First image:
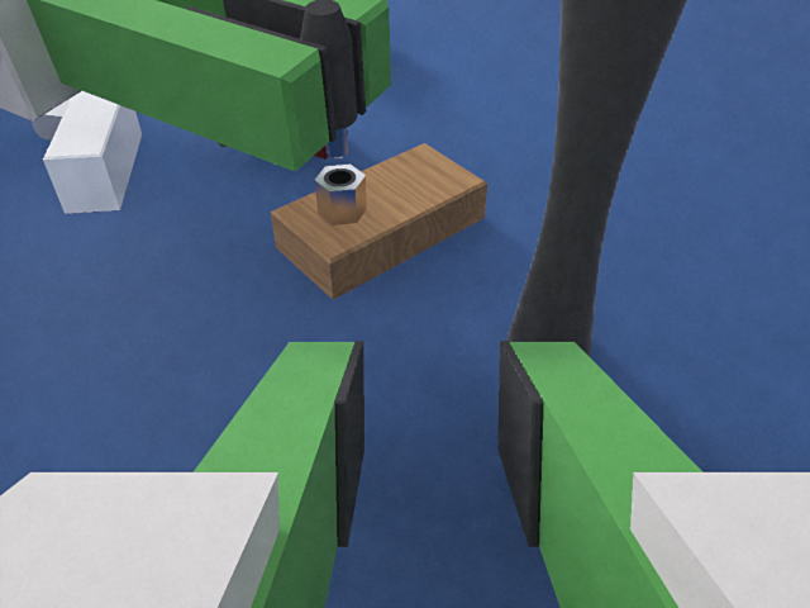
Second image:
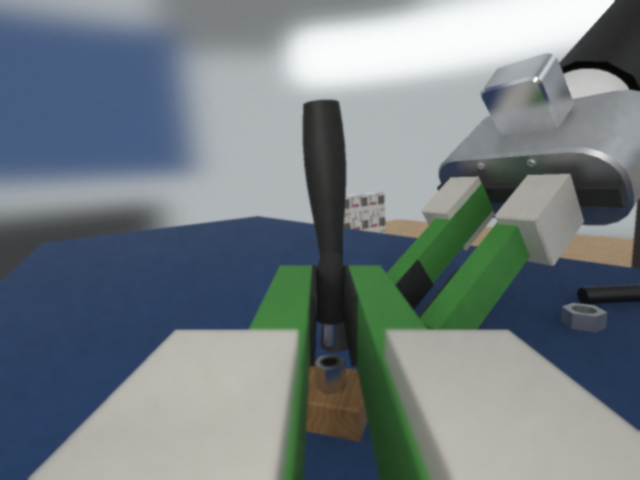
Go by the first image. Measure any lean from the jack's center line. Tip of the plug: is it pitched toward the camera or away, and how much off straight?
Away, 4°
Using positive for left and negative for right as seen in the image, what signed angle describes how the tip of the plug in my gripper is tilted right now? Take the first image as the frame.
-2°
